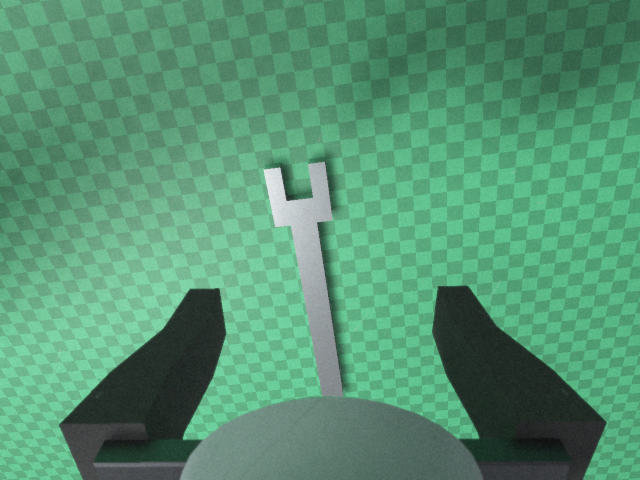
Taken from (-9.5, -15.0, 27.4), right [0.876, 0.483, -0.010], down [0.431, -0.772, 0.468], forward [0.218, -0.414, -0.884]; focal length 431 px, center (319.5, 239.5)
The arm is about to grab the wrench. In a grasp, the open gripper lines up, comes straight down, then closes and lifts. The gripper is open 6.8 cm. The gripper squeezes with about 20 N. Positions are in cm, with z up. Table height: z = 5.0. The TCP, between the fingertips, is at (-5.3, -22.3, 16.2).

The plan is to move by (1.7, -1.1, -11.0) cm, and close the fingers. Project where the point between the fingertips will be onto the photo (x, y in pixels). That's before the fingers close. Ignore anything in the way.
(343, 217)

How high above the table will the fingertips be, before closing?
0.2 cm

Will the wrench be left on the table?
Yes

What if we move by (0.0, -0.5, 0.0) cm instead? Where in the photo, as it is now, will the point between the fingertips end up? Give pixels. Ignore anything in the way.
(320, 321)

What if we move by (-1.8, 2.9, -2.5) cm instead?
(323, 183)

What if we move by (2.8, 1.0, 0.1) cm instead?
(419, 327)

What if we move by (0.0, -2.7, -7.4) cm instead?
(300, 258)
